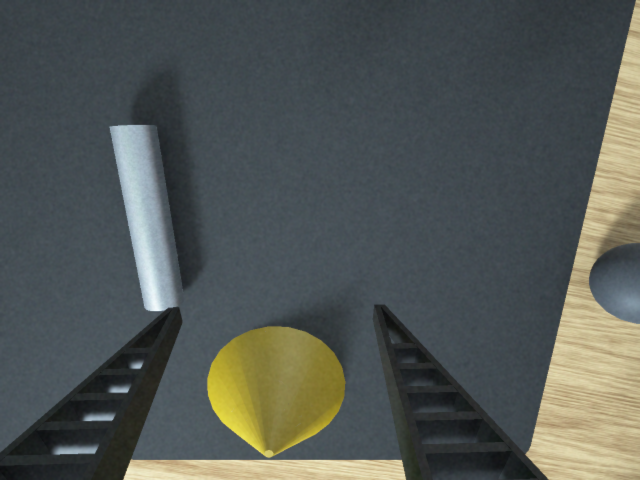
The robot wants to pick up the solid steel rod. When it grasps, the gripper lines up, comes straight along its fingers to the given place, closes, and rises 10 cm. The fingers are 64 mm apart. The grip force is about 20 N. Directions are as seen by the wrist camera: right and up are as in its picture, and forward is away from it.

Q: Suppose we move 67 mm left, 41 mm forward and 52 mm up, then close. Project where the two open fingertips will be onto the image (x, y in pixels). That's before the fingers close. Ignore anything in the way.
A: [65, 178] and [210, 178]

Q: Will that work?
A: Yes

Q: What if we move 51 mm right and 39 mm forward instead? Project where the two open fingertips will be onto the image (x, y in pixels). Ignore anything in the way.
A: [332, 296] and [476, 294]
